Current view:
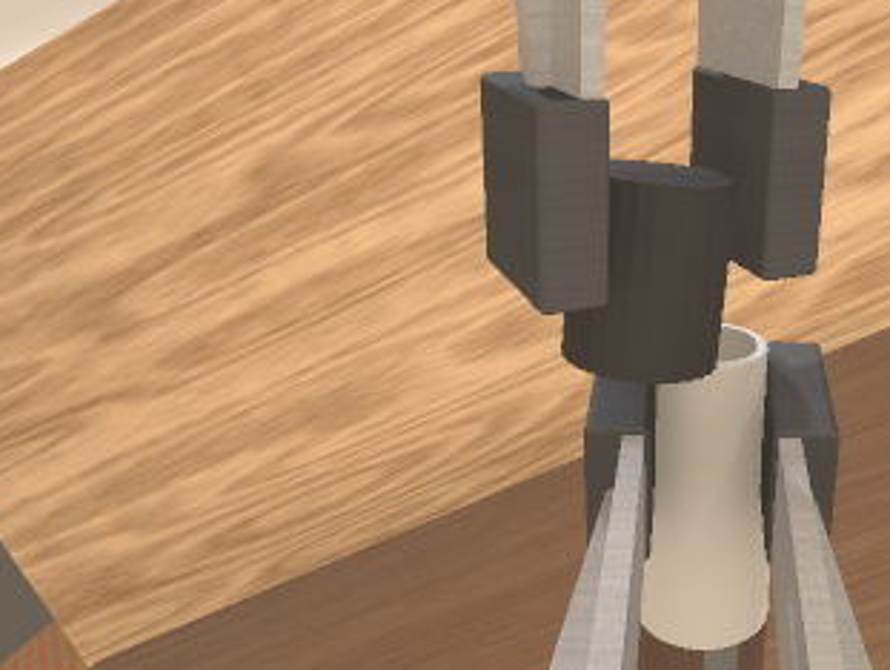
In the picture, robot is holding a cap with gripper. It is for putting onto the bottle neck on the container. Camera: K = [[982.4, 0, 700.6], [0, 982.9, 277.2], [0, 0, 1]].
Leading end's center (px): [639, 356]
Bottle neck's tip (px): [713, 342]
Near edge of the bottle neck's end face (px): [714, 366]
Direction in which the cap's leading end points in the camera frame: [-0.11, 0.97, 0.24]
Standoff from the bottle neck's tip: 2 mm
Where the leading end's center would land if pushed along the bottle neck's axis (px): [639, 368]
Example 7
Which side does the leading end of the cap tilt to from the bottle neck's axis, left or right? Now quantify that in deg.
Left, 4°
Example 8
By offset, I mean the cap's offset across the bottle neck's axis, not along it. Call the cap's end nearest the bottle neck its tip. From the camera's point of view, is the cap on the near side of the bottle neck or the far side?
The near side.
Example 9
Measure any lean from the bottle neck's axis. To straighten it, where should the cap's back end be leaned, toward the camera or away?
It should be leaned toward the camera.
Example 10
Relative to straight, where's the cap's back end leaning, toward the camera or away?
It's leaning away from the camera.
